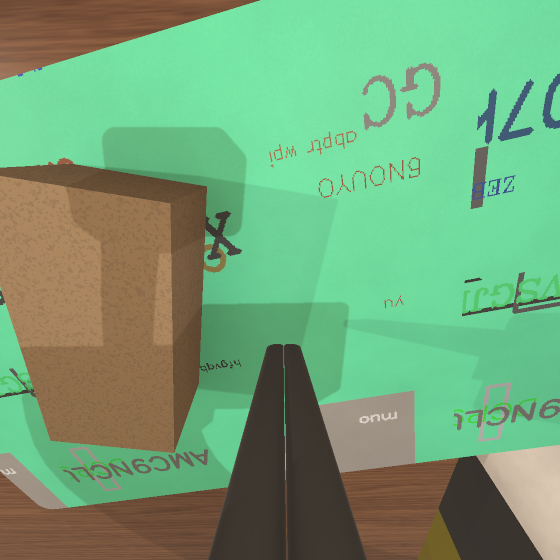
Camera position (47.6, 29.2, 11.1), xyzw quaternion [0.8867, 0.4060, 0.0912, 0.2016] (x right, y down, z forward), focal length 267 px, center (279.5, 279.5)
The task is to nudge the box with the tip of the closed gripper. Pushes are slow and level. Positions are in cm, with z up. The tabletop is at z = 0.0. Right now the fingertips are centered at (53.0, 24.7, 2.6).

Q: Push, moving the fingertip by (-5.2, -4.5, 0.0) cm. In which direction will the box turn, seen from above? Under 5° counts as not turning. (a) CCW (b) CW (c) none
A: c
